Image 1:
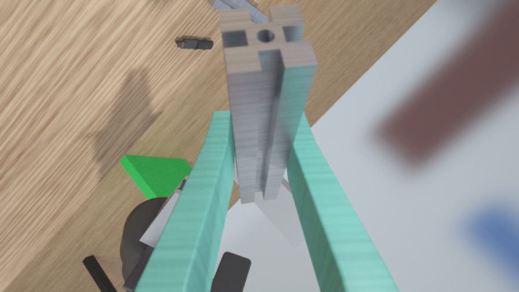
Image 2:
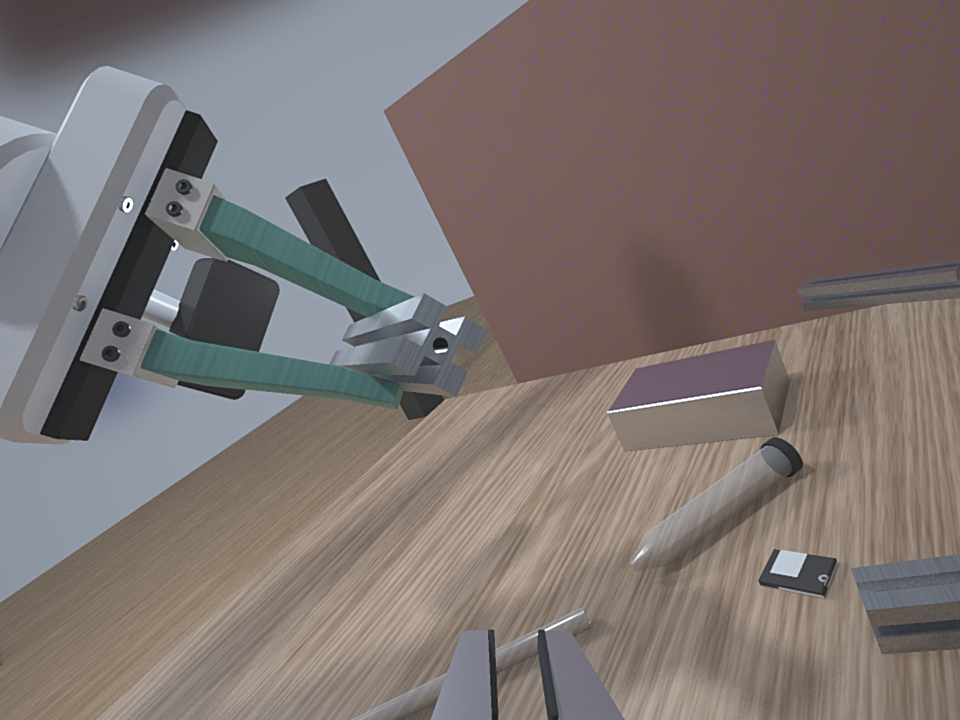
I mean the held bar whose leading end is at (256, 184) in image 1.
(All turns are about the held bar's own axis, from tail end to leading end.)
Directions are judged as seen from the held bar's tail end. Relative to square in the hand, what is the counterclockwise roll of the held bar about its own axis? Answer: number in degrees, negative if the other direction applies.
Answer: 7
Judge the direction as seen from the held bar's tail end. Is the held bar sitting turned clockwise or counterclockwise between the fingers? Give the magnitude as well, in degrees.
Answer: 7° counterclockwise
